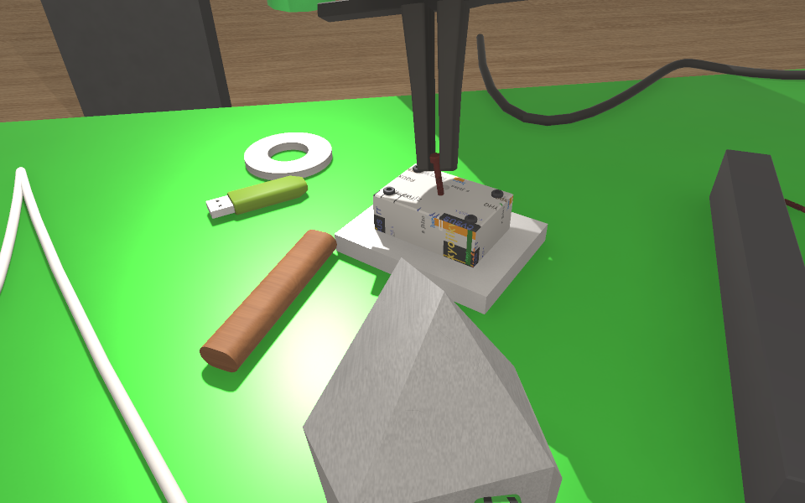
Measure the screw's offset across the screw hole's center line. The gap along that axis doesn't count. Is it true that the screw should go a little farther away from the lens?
Yes

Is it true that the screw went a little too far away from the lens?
No

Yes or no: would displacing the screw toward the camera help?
No

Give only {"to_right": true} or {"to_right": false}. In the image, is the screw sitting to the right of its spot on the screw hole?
{"to_right": false}

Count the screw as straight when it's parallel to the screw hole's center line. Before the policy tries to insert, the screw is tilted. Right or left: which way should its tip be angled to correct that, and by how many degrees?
Left, 9 degrees
